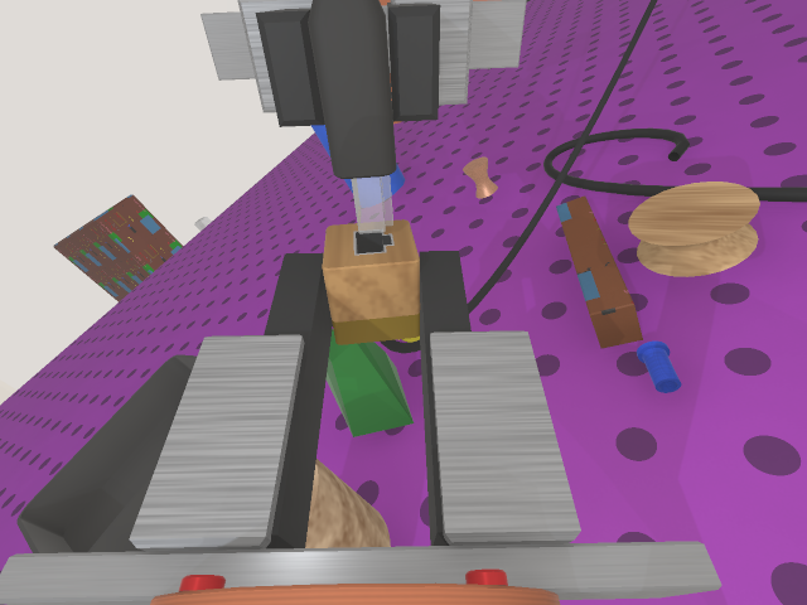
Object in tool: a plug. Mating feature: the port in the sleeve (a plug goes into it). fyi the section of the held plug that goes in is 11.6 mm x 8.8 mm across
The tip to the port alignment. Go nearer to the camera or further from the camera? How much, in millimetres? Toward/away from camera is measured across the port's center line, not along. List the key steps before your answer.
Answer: Tip at (372, 223), port at (369, 241)
Gap along the axis ≈ 2.7 mm
Pushed straight in, it lands at (373, 232)
Its miss has a component of 8.5 px further from the camera
Scale that way ≈ 1.75 px/mm
Offset = 8.5 / 1.75 = 4.9 mm
=> nearer, 4.9 mm

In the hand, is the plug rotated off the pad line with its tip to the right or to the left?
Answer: right

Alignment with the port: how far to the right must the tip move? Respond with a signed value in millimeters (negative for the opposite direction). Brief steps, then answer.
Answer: Tip at (372, 223), port at (369, 241)
Gap along the axis ≈ 2.7 mm
Pushed straight in, it lands at (373, 232)
Its miss has a component of 4.9 px to the right
Scale that way ≈ 3.81 px/mm
Offset = 4.9 / 3.81 = 1.3 mm
=> -1.3

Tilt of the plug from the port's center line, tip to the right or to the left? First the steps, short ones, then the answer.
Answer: Tip at (372, 223)
30 mm back along its center line: (358, 99)
If it were straight, that would be at (361, 98)
The difference has a component of 3.8 px to the left
At about 4.56 px/mm, that's 3.8 / 4.56 = 0.8 mm
Its rear end leans asin(0.8 / 30) = 2° that way, so its tip points to the right
=> right
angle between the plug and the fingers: 89°
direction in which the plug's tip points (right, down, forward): [0.06, 0.80, 0.59]
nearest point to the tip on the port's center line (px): (368, 232)
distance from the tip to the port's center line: 5.0 mm
